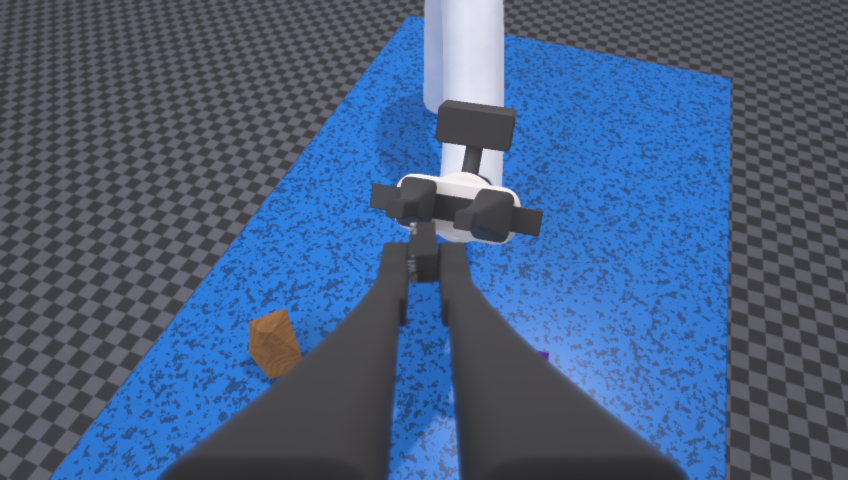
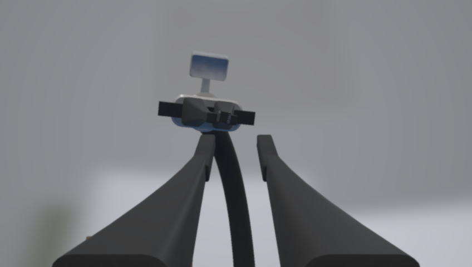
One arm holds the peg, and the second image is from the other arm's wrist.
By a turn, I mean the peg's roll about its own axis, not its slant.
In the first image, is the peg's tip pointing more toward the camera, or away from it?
Away
